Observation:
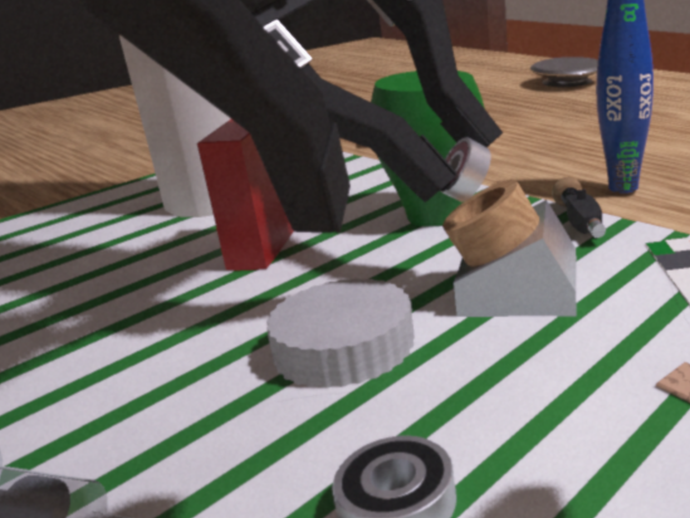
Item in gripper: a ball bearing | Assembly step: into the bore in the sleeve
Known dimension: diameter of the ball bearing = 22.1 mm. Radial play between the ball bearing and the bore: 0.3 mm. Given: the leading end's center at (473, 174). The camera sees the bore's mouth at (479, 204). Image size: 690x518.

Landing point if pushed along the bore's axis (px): (489, 200)
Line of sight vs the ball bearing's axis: 67 degrees
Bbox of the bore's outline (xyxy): [454, 187, 505, 222]
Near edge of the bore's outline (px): (483, 211)
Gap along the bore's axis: 11.8 mm
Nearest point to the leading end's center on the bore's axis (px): (463, 178)
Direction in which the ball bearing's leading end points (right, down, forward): [0.79, 0.39, 0.47]
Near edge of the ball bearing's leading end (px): (482, 183)
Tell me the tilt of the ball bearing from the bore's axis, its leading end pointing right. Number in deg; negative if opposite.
28
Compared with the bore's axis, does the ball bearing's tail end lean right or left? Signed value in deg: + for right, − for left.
-28
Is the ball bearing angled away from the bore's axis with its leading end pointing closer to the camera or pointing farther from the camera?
Farther
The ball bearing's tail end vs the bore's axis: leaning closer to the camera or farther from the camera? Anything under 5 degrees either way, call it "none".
Closer
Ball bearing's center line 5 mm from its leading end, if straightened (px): (466, 163)
